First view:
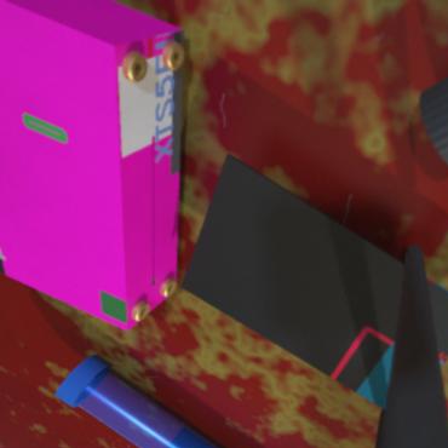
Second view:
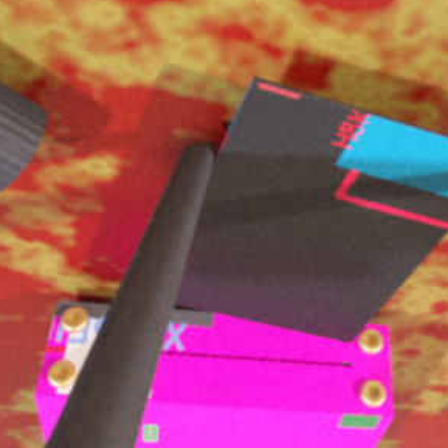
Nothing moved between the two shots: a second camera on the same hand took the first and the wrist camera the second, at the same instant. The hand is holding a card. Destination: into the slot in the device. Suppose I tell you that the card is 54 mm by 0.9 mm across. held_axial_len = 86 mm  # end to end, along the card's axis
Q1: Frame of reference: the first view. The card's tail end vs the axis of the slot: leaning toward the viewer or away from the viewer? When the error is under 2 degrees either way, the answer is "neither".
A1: away

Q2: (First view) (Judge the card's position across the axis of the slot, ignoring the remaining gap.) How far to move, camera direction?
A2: 1.9 mm toward the camera.

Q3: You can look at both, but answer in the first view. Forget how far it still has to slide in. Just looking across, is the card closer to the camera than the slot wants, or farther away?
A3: farther away

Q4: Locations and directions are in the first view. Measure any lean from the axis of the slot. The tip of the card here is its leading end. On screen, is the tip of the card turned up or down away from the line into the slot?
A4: up

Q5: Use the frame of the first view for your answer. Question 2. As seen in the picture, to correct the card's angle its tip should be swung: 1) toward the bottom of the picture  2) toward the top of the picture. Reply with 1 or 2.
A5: 1

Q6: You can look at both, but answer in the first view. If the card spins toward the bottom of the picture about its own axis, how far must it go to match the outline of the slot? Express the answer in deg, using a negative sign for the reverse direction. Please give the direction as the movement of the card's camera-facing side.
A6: 3

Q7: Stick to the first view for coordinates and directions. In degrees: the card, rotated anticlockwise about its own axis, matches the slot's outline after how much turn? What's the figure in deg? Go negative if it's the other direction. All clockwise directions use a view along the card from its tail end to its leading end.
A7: 3

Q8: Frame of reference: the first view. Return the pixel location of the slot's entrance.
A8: (153, 218)

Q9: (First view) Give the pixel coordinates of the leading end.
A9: (202, 226)

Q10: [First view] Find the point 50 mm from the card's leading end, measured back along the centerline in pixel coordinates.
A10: (340, 311)

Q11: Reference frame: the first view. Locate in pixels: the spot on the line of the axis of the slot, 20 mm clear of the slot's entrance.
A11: (211, 243)

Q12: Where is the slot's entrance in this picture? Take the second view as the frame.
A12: (252, 358)

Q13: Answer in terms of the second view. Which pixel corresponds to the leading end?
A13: (253, 320)

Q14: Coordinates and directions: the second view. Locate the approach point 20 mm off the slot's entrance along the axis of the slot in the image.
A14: (260, 324)

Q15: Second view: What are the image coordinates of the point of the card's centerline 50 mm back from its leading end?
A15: (321, 218)

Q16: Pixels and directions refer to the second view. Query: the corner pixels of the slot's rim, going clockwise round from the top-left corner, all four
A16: (154, 348), (347, 362), (347, 366), (153, 353)

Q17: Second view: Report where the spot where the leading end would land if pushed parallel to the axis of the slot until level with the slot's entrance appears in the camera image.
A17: (247, 344)

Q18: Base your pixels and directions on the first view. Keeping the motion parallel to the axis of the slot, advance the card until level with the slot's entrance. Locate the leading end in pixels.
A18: (161, 208)
